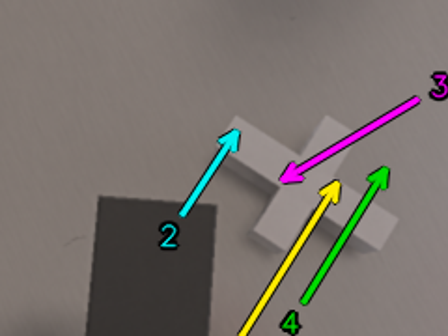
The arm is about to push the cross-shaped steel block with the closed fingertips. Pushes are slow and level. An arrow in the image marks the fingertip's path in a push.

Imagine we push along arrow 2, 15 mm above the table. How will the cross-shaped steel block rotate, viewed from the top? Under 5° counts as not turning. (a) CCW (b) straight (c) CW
c
